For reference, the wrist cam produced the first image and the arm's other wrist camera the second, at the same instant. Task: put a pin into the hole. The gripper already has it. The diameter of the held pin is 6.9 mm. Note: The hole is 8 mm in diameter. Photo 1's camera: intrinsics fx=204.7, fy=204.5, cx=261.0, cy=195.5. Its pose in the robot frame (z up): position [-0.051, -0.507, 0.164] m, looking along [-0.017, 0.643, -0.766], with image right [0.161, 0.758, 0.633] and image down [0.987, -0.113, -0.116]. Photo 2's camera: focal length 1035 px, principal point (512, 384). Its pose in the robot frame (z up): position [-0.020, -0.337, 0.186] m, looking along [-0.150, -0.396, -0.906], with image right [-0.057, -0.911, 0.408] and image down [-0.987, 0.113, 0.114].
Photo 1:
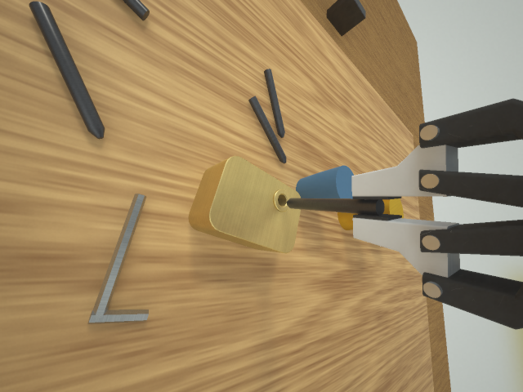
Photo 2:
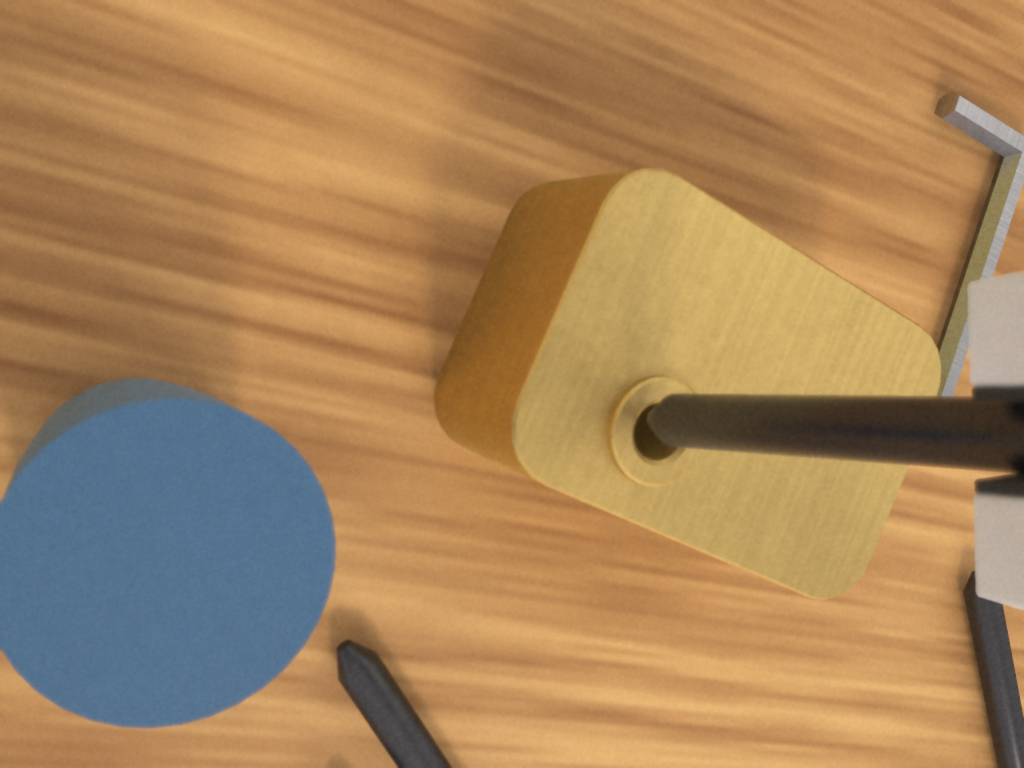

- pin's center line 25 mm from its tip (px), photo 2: (798, 425)
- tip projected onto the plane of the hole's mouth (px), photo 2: (647, 417)
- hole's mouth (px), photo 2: (661, 432)
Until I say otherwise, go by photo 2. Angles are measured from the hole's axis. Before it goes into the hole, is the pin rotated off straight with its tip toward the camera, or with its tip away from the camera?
It's rotated with its tip toward the camera.
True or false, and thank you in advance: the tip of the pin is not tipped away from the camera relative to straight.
True
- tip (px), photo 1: (287, 203)
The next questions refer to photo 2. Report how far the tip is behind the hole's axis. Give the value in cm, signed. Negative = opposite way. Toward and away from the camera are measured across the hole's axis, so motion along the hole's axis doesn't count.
-0.28
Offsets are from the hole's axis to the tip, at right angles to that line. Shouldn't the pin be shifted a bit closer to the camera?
No
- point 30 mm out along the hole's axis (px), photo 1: (321, 194)
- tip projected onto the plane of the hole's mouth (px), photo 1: (285, 203)
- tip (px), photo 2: (654, 419)
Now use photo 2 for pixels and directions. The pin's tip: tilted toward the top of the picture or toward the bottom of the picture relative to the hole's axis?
down
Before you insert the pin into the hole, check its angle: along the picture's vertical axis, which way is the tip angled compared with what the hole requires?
Down
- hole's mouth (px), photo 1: (282, 200)
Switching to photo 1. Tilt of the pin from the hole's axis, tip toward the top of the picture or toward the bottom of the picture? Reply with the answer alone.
up
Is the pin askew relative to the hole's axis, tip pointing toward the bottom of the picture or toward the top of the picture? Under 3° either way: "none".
up
